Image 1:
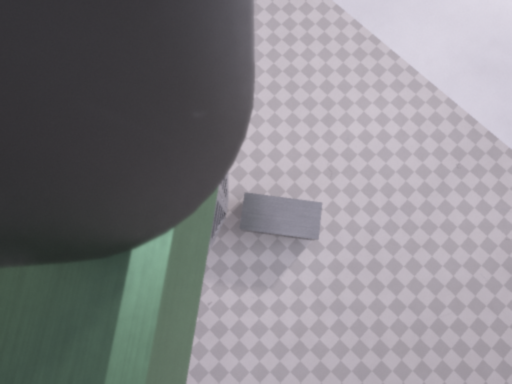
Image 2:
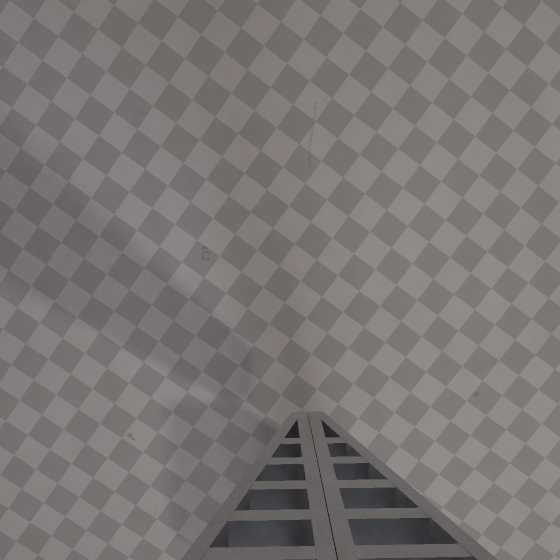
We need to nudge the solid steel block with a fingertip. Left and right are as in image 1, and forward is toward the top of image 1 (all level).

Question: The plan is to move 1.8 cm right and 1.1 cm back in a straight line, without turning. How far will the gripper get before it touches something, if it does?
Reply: About 1.0 cm
